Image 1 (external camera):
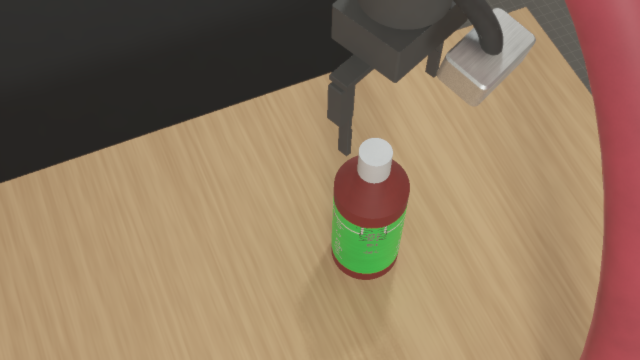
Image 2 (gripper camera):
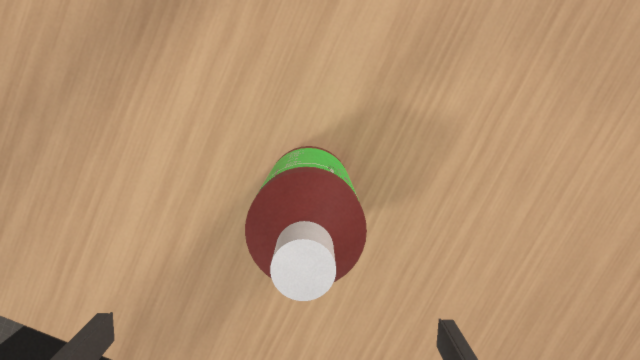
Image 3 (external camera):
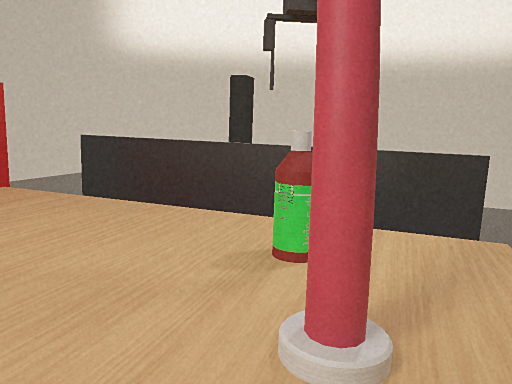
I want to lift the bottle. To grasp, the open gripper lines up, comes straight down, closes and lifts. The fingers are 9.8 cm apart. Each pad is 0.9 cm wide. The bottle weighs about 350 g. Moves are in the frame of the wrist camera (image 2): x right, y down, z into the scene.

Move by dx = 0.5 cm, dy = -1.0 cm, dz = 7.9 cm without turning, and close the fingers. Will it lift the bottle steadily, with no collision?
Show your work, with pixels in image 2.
Open fingertips: [203, 250] and [404, 254]
Their height above the table: 15.1 cm
Way in: clear.
The fingers overlap it by 2.7 cm from their tips.
Width at the pads: 2.7 cm
Once gripped, the pads press on it head-on.
Weight: about 350 g
Center of mass: [307, 208], 0.2 cm horizontally from the middle of where it's gripped
The pads can hold that.
Answer: Yes

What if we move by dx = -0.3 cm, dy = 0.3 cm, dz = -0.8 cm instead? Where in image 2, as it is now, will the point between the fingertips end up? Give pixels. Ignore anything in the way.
[262, 349]
